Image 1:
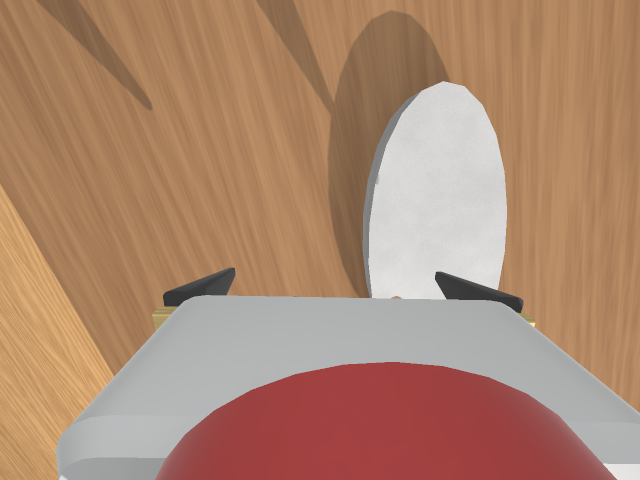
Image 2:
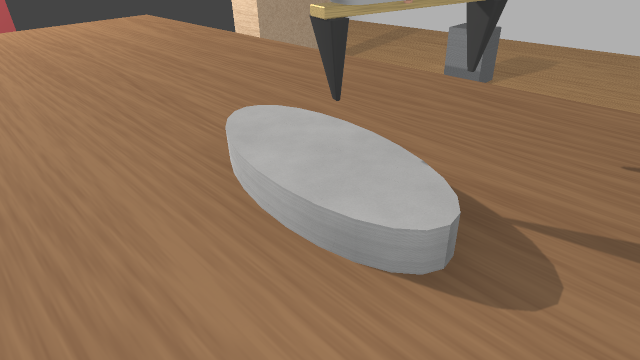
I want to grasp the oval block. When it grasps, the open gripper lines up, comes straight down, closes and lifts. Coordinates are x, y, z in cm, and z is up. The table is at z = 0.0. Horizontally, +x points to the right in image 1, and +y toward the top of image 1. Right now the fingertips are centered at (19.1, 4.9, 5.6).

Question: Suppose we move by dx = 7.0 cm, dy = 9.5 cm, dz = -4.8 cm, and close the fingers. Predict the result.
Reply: A finger catches its edge, and pushes it aside.
